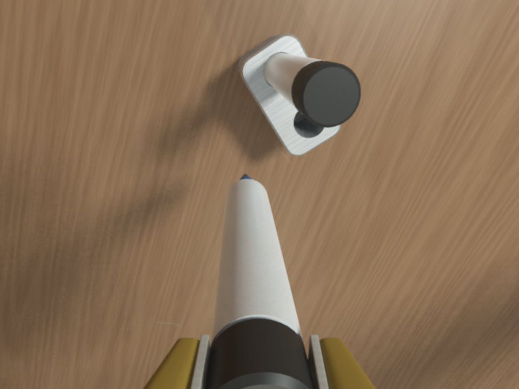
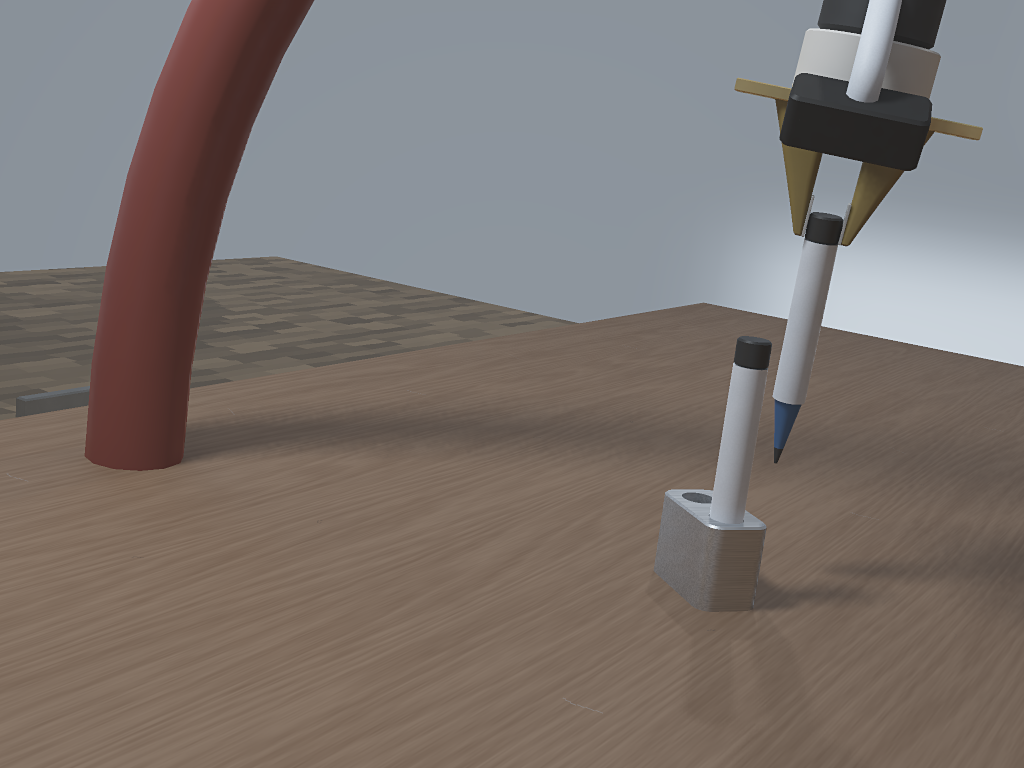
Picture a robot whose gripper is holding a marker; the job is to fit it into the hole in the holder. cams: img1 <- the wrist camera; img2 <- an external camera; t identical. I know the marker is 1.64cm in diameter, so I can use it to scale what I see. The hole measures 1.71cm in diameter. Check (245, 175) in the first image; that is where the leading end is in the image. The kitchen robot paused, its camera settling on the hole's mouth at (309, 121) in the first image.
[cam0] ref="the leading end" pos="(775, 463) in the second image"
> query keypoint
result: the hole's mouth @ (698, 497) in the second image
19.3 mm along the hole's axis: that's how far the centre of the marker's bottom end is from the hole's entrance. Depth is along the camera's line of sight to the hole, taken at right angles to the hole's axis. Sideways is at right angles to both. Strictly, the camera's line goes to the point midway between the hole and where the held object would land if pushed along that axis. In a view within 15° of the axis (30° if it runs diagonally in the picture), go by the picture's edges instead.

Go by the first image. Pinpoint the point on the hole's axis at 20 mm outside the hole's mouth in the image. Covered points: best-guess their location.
(319, 130)
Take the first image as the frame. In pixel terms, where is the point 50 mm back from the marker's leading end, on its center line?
(247, 213)
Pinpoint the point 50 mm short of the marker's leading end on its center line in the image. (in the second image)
(794, 370)
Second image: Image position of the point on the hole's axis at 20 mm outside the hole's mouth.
(704, 460)
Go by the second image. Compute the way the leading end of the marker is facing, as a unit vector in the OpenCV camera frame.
[-0.12, 0.94, 0.31]
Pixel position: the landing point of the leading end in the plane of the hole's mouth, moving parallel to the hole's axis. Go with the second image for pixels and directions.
(769, 498)
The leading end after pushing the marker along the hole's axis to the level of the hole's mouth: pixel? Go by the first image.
(243, 162)
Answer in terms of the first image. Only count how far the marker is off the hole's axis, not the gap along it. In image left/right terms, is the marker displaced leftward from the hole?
Yes
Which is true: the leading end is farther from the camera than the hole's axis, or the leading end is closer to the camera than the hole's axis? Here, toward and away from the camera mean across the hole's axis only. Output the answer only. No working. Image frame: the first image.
farther
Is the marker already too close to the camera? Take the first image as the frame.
No
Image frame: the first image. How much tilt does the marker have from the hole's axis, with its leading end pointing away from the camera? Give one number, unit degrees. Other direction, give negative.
5
